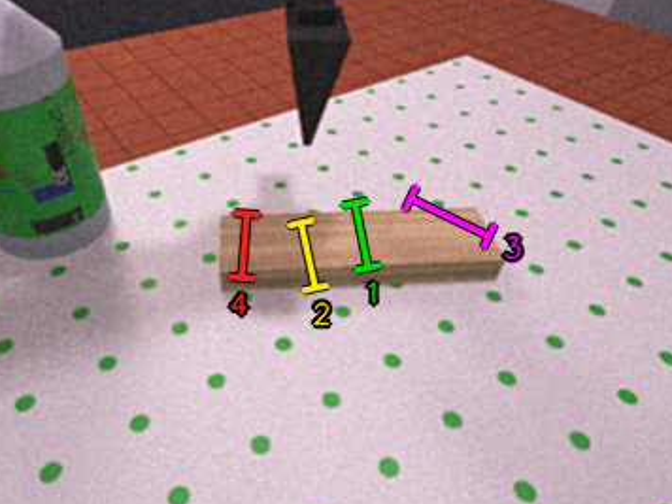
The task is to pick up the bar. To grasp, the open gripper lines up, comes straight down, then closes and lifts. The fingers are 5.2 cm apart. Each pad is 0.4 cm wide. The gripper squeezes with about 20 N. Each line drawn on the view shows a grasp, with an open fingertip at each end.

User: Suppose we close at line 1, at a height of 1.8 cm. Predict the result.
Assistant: The fingers miss it, and close on air.
